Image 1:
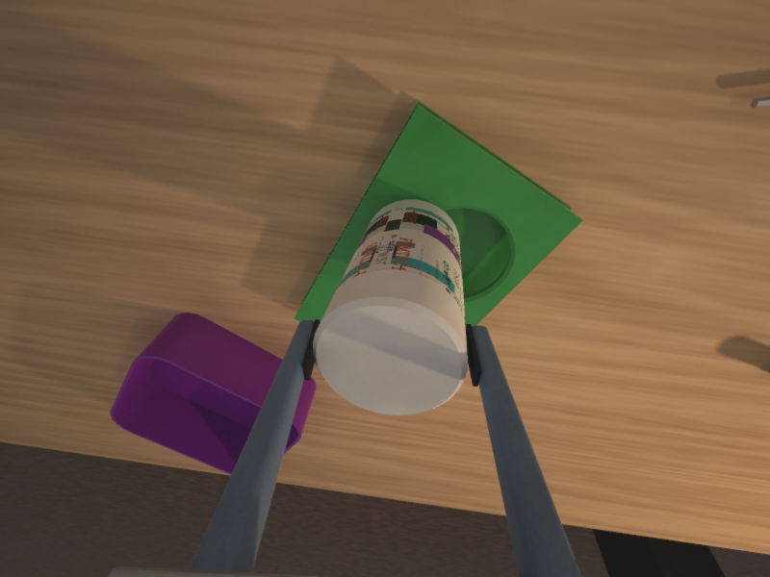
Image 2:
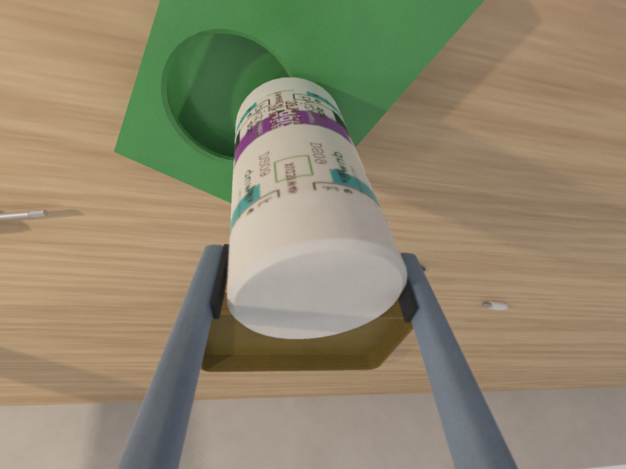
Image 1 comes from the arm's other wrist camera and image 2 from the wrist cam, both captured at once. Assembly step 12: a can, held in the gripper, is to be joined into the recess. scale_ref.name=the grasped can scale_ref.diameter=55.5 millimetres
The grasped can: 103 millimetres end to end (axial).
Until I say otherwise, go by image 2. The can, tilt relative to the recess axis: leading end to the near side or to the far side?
near side
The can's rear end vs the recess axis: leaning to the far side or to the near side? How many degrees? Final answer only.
far side, 2 degrees
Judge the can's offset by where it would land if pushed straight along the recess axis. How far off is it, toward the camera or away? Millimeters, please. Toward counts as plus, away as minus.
-7.1 mm
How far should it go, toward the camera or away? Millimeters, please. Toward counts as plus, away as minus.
+7.1 mm
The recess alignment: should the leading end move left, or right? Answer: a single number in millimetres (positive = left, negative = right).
+29.0
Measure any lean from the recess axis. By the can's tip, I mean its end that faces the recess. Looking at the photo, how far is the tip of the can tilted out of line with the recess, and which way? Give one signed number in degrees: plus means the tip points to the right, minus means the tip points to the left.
-4°
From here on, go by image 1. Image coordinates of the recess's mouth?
(457, 258)
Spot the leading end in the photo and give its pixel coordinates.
(411, 244)
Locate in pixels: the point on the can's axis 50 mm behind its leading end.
(402, 287)
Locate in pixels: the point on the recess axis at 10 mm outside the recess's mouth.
(459, 267)
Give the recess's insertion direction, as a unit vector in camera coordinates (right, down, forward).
[0.09, -0.56, 0.82]
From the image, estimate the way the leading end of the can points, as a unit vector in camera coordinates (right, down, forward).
[0.15, -0.52, 0.84]
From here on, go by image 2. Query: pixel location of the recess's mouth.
(233, 108)
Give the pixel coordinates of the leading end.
(289, 130)
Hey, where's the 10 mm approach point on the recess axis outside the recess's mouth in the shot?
(231, 117)
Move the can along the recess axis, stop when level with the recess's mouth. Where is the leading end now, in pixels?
(289, 129)
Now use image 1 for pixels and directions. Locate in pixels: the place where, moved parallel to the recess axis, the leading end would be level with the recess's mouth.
(411, 242)
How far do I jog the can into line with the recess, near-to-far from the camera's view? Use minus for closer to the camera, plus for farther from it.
+13.2 mm
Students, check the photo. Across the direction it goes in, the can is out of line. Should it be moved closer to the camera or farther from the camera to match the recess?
Farther
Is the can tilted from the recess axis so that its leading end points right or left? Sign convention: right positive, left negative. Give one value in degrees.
+3
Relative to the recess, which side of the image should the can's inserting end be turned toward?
Left
